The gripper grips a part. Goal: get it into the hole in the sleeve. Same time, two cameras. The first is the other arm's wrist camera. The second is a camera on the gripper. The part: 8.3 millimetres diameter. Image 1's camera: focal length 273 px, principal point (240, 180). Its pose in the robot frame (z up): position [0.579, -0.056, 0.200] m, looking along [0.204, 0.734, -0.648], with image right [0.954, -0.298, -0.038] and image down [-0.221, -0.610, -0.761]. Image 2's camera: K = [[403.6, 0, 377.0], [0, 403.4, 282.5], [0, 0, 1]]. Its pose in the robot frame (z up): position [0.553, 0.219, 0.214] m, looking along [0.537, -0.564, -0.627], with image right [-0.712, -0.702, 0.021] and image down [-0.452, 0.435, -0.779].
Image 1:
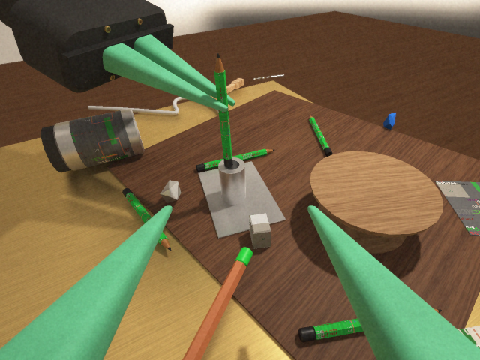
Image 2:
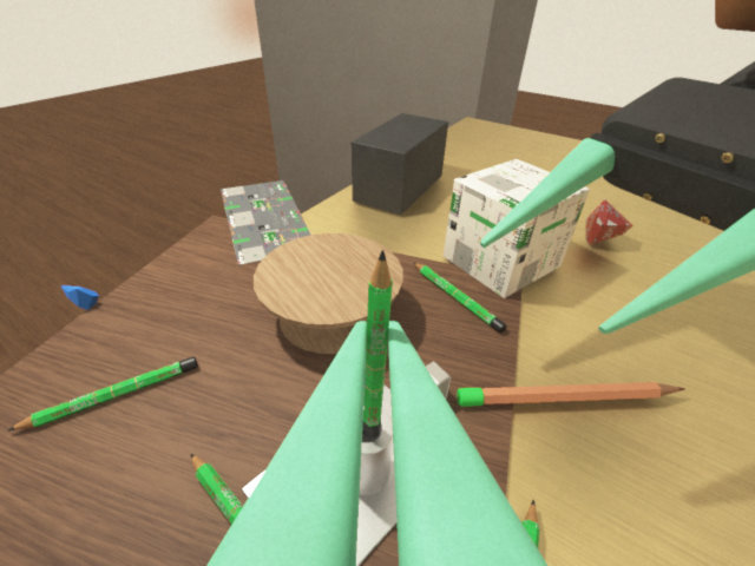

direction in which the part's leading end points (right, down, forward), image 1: [0.05, 0.75, 0.66]
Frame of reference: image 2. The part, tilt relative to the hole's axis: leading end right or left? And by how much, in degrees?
1° left
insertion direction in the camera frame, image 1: [0.04, 0.76, 0.65]
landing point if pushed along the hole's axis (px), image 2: (371, 431)
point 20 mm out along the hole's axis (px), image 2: (366, 402)
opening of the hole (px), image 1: (231, 165)
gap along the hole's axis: 0 mm
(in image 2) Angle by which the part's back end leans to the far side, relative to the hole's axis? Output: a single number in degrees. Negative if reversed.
0
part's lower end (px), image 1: (228, 165)
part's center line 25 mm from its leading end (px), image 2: (373, 398)
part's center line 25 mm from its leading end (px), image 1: (226, 143)
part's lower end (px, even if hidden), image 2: (371, 431)
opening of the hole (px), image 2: (366, 427)
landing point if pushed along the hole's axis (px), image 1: (228, 165)
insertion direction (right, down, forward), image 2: [-0.02, 0.78, 0.63]
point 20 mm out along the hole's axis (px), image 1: (230, 147)
